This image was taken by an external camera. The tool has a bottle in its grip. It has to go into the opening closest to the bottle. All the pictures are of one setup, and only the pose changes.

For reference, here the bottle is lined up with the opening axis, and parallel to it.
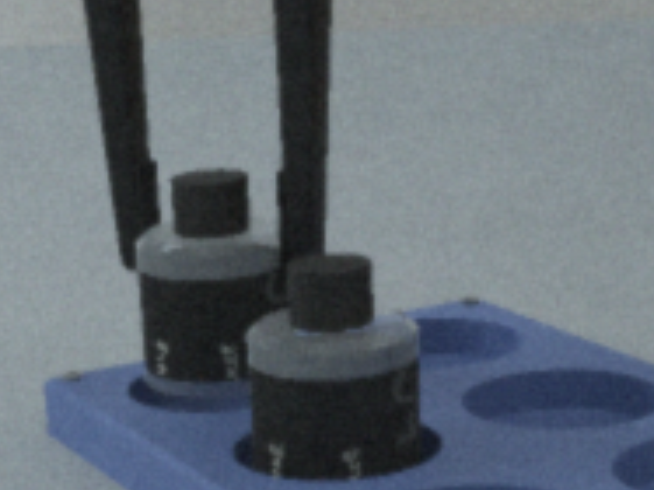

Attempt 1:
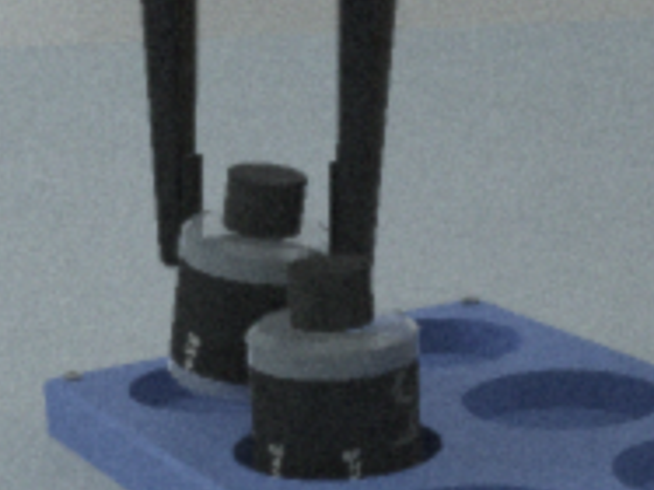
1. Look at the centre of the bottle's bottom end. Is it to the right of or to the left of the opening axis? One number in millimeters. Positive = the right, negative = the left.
5

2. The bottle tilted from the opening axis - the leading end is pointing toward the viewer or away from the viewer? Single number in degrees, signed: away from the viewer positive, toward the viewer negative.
4

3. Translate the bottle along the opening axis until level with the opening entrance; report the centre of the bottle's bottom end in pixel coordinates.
(244, 397)

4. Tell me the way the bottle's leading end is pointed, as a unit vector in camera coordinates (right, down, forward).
[-0.08, 0.91, 0.41]

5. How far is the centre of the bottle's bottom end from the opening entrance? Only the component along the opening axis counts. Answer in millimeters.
4 mm

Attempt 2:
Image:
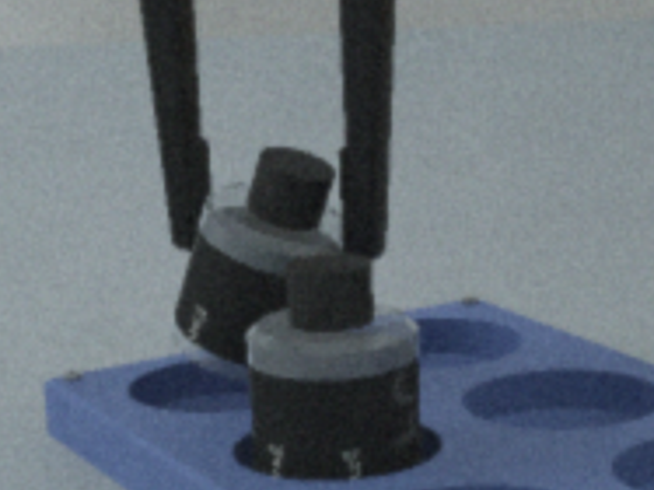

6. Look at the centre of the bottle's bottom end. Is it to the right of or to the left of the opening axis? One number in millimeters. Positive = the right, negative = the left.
5

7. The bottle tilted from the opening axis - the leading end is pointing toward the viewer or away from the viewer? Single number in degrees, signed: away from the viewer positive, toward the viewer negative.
11

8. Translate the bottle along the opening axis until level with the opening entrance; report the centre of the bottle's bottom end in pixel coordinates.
(242, 377)

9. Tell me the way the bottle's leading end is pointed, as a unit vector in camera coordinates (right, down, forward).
[-0.23, 0.83, 0.50]

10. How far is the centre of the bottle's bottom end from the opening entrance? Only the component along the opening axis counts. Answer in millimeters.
6 mm

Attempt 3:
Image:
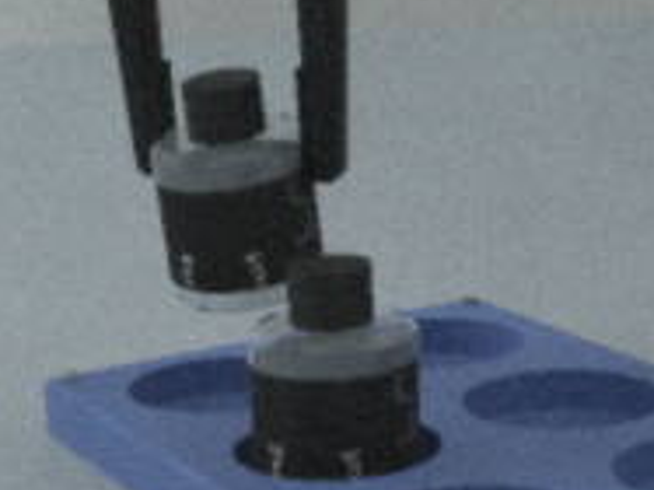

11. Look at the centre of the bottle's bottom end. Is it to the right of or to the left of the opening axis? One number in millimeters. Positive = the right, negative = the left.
8

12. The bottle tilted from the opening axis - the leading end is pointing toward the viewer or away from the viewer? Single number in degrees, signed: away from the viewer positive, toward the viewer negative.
6

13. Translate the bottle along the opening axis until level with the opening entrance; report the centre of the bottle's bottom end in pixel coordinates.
(255, 385)

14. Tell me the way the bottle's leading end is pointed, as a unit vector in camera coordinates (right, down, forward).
[0.16, 0.89, 0.43]

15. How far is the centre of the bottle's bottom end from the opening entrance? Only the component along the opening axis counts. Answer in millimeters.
23 mm

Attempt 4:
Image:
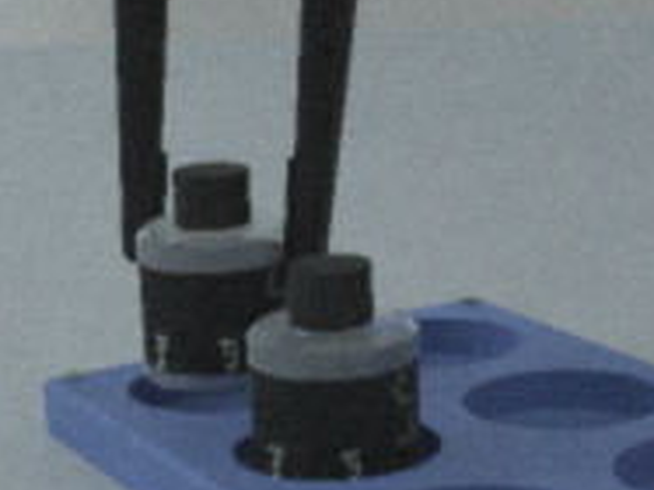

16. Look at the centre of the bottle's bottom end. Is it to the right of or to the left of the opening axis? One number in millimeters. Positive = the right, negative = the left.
0

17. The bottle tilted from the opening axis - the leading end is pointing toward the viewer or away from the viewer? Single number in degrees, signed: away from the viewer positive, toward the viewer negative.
0

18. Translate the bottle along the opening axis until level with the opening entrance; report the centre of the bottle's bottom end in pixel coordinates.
(221, 384)

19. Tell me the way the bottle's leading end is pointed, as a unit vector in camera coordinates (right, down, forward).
[0.07, 0.94, 0.34]

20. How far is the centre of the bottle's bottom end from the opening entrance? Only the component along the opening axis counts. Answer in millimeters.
2 mm

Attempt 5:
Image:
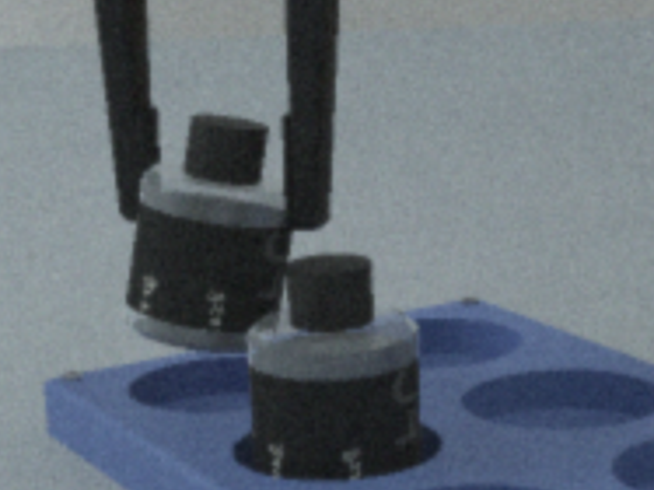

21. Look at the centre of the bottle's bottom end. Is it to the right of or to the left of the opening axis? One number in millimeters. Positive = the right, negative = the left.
-5

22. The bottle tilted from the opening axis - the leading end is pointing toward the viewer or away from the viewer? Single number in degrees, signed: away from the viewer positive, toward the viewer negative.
-1

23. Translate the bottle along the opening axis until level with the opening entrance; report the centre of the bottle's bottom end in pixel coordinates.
(202, 394)

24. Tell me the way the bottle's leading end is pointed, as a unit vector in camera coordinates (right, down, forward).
[-0.13, 0.94, 0.32]

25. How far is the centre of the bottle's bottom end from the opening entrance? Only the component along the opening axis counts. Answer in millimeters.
14 mm

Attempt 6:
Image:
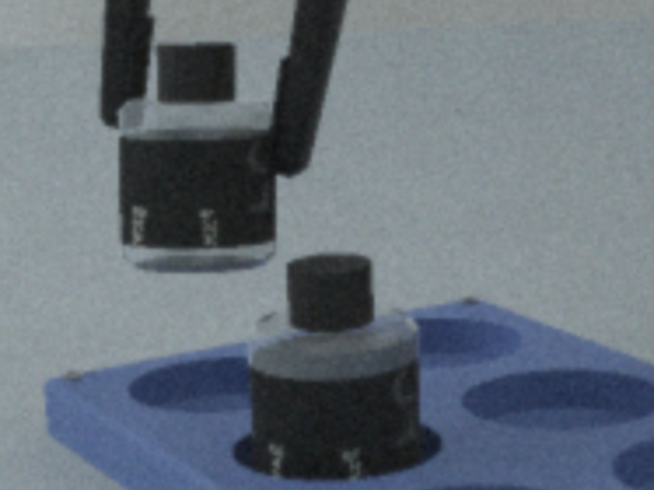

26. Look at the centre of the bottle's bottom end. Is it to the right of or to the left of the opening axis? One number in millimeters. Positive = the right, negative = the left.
-4

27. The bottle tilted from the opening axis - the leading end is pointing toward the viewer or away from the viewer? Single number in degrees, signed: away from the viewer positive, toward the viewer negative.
-6

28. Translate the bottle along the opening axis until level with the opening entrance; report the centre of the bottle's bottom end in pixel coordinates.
(206, 391)

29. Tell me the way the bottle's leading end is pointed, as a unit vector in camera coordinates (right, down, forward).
[0.02, 0.97, 0.24]

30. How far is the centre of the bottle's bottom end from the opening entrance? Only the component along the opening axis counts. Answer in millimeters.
30 mm

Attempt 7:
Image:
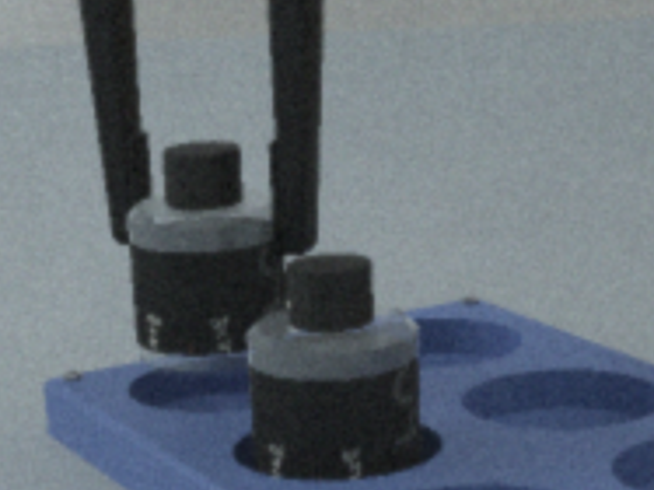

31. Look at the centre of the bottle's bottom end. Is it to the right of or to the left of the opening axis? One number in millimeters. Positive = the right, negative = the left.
-1

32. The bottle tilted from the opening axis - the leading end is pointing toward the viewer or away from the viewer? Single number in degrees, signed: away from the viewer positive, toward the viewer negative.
0

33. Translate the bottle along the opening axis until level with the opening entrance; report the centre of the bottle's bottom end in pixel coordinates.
(215, 387)

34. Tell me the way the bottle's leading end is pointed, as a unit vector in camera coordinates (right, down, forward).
[0.08, 0.94, 0.34]

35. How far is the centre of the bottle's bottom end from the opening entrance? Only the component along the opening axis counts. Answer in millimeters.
7 mm
